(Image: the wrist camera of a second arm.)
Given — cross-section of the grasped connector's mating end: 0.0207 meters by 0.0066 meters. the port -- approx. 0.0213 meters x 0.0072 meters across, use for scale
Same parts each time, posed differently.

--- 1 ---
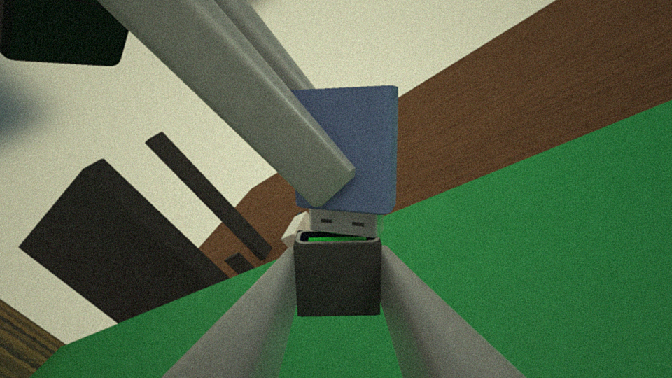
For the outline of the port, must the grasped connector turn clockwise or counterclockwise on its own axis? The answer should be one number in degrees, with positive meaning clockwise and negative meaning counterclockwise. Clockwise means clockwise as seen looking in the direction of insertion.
-20
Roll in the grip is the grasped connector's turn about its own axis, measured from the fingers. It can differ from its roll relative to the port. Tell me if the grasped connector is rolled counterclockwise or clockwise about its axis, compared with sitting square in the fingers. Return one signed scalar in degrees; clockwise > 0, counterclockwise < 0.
0
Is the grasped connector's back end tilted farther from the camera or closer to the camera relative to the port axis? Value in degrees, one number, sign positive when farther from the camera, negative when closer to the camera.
1
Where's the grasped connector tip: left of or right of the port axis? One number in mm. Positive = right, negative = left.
3
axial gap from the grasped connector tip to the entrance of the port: 2 mm

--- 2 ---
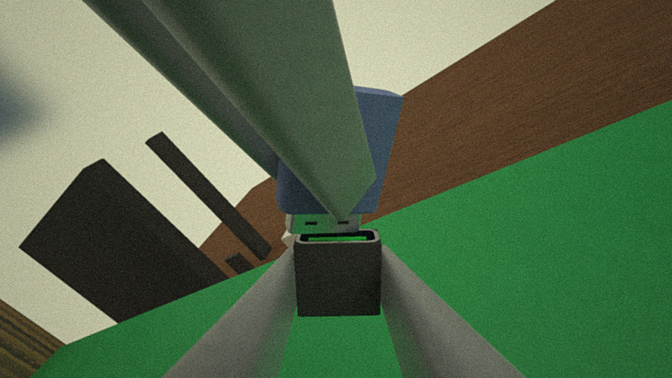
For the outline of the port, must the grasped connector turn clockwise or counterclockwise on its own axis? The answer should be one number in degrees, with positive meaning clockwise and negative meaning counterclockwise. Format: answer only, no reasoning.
18
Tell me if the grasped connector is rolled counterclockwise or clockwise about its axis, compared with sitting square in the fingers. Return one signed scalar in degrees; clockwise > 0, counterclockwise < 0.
29
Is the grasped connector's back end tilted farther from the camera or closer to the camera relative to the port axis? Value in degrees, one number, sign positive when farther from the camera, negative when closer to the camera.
-9
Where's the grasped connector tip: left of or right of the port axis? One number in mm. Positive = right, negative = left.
-4
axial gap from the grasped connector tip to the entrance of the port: 3 mm

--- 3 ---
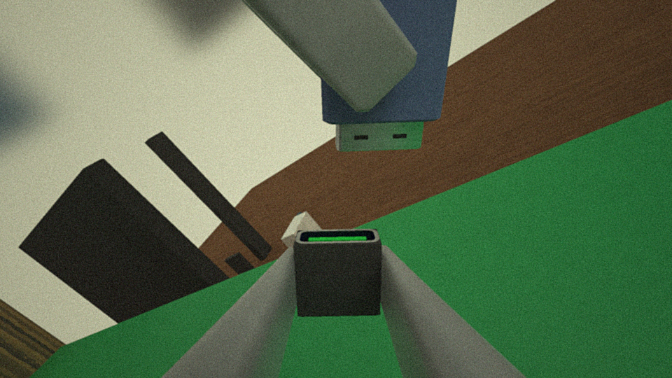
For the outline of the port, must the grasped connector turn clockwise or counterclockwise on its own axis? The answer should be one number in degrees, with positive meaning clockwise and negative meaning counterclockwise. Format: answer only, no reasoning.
2
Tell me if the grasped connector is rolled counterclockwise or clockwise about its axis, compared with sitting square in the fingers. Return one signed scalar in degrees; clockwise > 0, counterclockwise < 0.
-2
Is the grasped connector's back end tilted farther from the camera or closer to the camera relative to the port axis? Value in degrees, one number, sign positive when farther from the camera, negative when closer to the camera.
-13
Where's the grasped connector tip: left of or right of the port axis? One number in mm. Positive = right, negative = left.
11
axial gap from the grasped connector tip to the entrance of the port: 26 mm

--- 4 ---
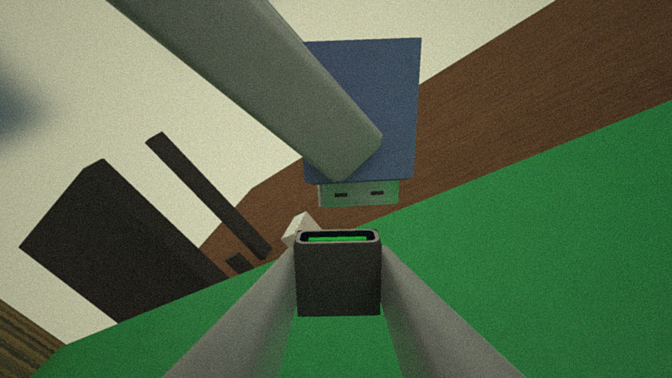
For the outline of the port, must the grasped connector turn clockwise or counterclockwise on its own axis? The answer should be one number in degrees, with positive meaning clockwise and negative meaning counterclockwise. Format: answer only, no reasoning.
3
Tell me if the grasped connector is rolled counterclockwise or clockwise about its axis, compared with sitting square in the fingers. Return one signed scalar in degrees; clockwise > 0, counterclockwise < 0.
-2
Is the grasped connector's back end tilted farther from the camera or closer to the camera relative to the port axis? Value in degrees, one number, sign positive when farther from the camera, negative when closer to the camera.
-7
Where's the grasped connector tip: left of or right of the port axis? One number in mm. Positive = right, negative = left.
6
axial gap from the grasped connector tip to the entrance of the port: 12 mm

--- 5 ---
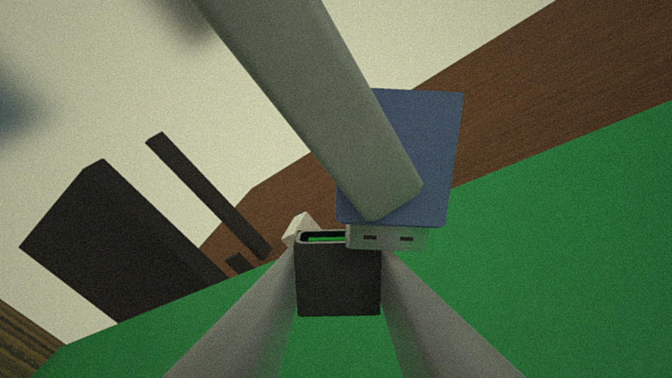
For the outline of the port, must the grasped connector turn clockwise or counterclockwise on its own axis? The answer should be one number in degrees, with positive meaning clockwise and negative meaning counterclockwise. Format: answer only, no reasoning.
0
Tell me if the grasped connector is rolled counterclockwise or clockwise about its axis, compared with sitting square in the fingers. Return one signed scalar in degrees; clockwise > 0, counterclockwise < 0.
0
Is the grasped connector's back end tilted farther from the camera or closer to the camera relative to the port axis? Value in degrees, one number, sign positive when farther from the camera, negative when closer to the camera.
2
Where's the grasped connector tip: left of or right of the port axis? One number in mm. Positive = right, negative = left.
13
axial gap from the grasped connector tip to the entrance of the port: 1 mm

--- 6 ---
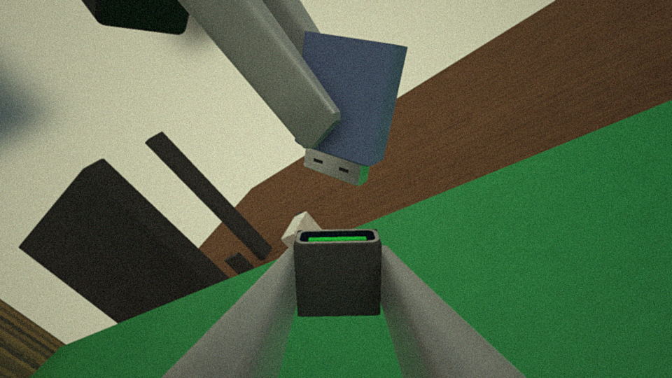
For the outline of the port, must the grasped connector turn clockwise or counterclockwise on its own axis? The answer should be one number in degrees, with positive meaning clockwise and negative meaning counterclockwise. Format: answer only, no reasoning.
-31
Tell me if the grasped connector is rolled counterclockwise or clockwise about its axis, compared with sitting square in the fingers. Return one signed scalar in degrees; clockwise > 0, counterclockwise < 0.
-4
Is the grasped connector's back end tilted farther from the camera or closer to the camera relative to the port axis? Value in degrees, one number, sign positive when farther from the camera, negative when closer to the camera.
-10
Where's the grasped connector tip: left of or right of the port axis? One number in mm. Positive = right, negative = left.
0
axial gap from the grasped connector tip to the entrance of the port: 15 mm

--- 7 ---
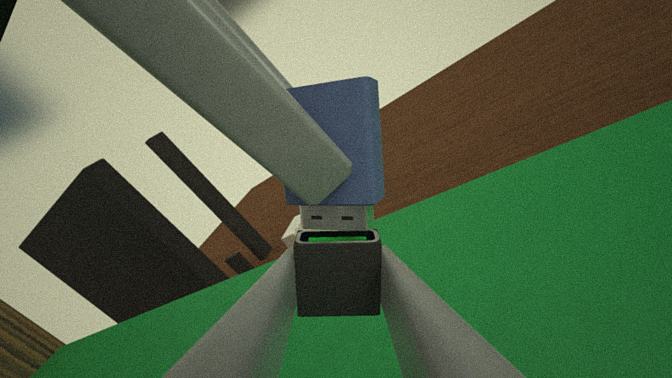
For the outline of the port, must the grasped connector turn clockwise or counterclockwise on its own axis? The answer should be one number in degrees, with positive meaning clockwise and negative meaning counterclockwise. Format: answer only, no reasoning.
-22
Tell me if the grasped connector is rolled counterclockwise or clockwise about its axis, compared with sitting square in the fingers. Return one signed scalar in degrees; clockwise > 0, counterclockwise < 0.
22
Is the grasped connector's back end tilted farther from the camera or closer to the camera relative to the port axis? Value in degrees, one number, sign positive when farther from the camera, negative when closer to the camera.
6
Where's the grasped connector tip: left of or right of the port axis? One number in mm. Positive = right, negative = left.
0
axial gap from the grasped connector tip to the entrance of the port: 3 mm

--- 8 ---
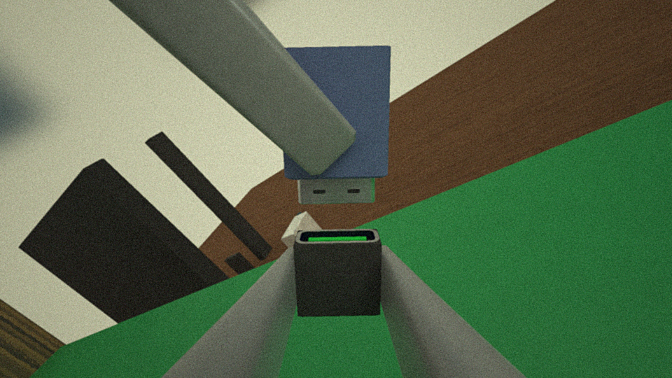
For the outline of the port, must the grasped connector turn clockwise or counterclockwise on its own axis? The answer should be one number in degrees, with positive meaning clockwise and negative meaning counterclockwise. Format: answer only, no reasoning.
0
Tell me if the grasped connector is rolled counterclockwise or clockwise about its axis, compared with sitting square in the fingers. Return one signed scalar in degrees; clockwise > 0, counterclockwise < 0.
0
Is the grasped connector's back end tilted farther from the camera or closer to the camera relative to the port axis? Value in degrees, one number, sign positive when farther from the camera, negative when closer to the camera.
0
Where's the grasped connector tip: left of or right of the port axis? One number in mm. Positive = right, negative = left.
0
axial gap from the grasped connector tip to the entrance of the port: 11 mm
